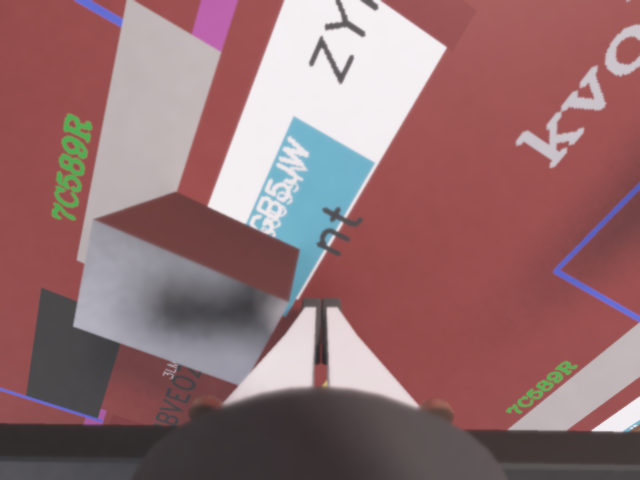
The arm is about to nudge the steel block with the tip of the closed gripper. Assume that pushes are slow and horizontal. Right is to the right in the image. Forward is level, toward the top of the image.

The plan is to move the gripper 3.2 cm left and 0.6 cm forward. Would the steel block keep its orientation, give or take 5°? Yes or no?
No

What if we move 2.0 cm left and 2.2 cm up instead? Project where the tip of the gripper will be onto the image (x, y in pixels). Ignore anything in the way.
[249, 354]

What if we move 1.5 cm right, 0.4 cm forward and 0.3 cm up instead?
[364, 305]
